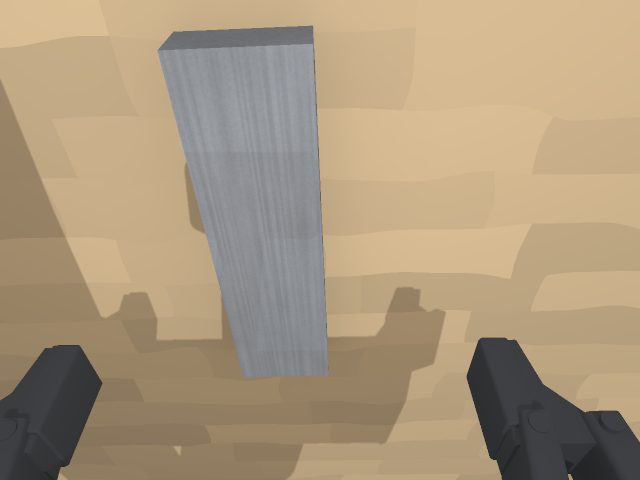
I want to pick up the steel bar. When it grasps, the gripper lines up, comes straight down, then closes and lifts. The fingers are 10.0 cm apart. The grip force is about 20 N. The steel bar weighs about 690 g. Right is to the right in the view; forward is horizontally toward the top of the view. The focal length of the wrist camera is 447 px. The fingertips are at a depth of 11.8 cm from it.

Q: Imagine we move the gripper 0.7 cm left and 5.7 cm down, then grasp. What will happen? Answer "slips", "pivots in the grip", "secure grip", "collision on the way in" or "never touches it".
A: secure grip
